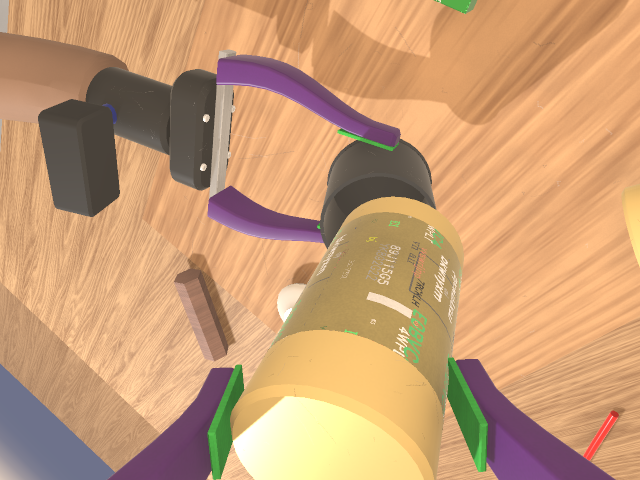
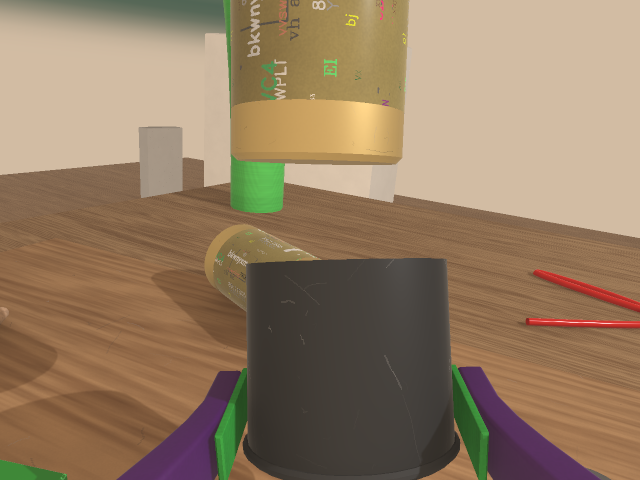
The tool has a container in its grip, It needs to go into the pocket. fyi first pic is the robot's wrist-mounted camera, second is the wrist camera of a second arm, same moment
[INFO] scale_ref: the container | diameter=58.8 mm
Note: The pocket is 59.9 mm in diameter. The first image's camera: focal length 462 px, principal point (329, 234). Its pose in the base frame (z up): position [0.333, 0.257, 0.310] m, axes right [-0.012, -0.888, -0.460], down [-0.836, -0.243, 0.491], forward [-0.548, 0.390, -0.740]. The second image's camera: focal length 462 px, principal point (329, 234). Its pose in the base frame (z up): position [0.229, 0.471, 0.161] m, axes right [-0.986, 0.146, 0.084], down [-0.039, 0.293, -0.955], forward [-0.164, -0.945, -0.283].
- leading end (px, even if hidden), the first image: (399, 251)
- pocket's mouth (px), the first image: (378, 227)
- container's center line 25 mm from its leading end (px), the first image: (388, 283)
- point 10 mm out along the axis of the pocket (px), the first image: (378, 237)
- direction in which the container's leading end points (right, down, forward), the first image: [0.30, -0.50, 0.81]
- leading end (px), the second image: (317, 162)
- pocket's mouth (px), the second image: (345, 262)
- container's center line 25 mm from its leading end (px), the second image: (318, 88)
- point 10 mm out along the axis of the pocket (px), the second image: (344, 231)
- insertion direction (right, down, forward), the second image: [0.02, 1.00, -0.08]
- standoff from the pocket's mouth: 35.2 mm
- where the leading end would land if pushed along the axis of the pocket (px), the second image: (319, 263)
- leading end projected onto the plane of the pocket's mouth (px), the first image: (396, 216)

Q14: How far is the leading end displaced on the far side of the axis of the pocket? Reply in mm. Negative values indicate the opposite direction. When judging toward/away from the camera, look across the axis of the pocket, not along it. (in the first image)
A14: -6.6

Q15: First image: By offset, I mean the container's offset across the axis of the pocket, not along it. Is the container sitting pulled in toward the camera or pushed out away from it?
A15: Pulled in toward the camera, 6.6 mm.

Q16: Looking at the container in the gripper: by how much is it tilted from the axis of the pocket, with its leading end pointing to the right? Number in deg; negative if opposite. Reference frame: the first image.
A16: 12

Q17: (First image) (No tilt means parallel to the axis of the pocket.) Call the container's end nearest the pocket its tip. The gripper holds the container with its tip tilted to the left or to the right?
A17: The tip is tilted to the right.

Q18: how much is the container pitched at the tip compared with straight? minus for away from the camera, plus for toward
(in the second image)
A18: -12°

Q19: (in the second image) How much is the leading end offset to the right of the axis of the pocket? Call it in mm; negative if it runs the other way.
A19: -8.9
